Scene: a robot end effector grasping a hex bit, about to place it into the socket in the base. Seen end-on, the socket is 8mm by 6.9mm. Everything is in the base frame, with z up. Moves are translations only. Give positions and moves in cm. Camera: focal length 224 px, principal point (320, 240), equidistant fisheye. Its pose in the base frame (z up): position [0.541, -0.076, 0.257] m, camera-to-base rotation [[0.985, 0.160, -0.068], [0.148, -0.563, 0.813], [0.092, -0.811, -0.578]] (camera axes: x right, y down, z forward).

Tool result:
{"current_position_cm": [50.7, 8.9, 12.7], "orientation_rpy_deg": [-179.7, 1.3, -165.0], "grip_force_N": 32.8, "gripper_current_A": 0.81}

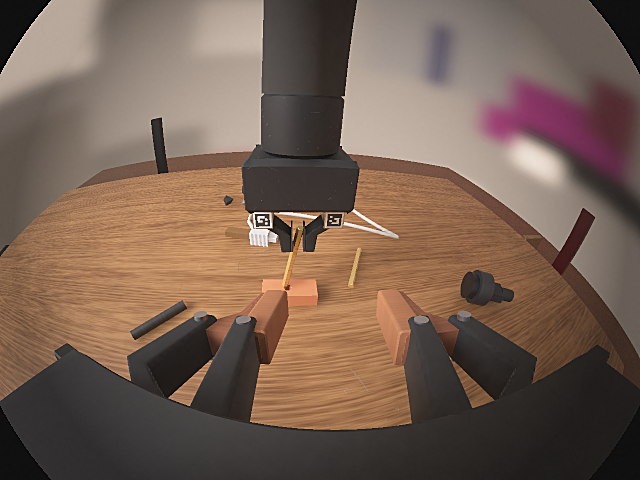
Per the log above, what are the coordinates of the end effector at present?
[50.7, 8.9, 12.7]

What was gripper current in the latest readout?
0.81 A
